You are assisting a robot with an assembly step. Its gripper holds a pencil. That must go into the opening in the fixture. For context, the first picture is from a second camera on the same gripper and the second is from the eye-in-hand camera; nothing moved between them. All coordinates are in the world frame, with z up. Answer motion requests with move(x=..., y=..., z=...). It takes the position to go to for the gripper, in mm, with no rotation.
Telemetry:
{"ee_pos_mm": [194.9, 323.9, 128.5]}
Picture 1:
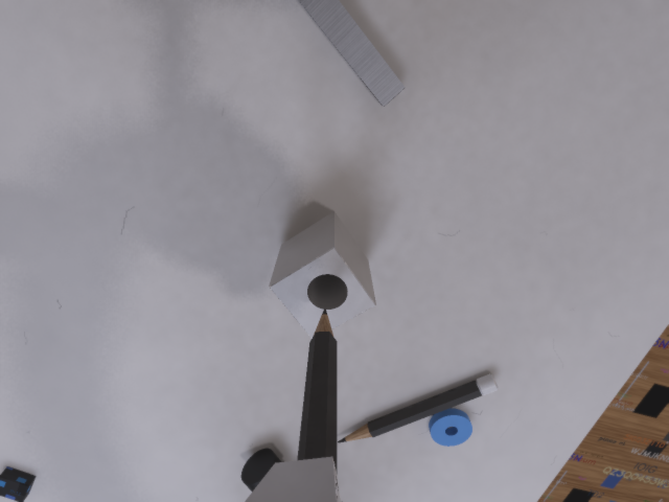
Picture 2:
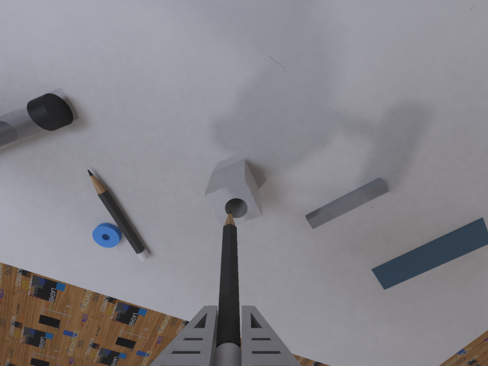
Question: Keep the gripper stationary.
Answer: move(x=194.9, y=323.9, z=128.5)
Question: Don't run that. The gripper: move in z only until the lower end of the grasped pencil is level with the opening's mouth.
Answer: move(x=194.9, y=323.9, z=122.1)
